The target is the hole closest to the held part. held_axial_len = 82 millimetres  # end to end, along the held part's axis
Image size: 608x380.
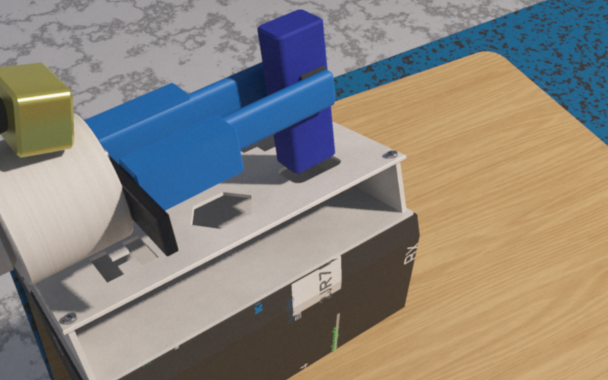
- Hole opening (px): (309, 166)
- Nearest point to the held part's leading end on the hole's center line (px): (306, 153)
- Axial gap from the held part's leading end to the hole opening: 8.4 mm
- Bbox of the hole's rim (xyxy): [274, 149, 344, 185]
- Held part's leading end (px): (306, 157)
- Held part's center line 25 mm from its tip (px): (301, 120)

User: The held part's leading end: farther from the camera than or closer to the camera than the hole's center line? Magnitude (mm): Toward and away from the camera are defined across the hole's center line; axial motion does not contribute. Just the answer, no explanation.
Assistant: 4.5 mm closer
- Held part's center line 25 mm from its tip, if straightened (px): (298, 117)

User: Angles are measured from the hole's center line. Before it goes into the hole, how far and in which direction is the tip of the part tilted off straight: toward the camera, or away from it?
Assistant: 7° away from the camera

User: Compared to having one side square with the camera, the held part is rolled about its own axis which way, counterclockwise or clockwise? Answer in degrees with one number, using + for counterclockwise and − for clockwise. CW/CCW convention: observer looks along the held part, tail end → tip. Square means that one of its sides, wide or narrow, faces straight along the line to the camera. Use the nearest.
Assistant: 33
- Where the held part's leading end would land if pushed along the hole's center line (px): (309, 170)

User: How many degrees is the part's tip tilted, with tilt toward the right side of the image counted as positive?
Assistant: -4°
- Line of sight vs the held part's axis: 55°
